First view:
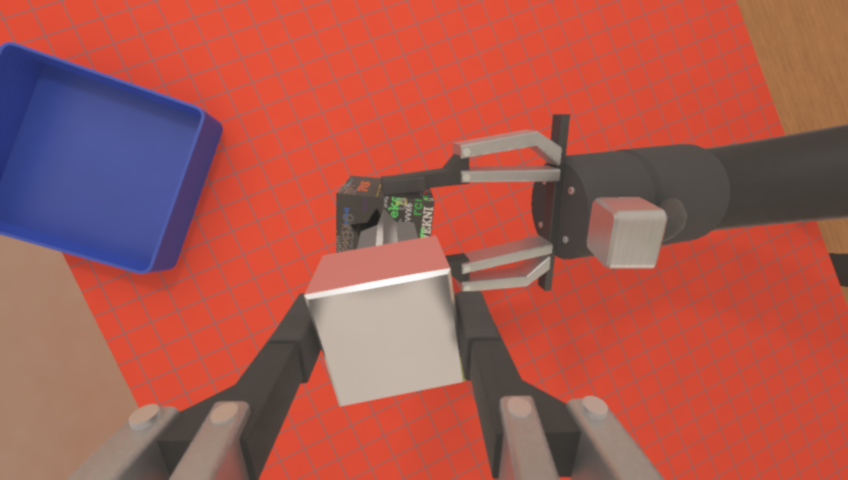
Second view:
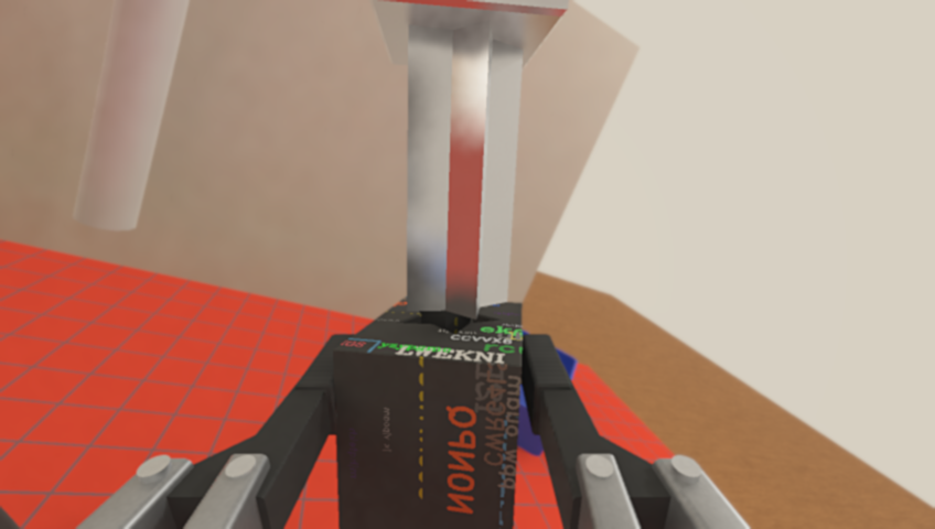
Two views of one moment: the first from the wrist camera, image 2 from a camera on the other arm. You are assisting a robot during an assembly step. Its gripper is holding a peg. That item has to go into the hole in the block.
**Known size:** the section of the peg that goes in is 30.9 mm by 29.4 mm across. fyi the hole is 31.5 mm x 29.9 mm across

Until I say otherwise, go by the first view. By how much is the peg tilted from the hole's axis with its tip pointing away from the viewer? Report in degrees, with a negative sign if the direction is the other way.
+2
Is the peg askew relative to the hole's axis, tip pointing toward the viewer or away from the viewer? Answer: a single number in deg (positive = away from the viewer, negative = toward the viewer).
+2
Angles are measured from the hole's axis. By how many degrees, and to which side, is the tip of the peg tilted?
2° to the left
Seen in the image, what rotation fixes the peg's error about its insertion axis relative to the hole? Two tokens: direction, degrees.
clockwise 14
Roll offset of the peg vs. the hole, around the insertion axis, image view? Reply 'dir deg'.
ccw 14
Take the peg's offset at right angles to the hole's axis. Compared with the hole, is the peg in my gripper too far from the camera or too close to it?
It's too close to the camera.
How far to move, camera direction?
3.9 mm away from the camera.
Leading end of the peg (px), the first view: (389,235)
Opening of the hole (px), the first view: (375,234)
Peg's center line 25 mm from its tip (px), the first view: (389,251)
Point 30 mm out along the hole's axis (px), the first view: (371,254)
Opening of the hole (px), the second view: (448,316)
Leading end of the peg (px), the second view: (453,301)
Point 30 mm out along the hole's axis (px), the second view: (450,223)
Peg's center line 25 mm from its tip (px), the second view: (456,216)
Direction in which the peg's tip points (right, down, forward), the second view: [-0.04, 0.98, 0.20]
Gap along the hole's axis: 7.3 mm
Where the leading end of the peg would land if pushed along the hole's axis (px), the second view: (453,324)
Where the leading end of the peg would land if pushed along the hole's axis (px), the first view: (389,230)
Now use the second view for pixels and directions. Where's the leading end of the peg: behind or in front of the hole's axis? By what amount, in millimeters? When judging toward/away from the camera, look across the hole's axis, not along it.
8.6 mm in front
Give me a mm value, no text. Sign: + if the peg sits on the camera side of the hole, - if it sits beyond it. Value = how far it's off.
8.6
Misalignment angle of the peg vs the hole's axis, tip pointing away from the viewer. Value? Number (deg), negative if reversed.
+3
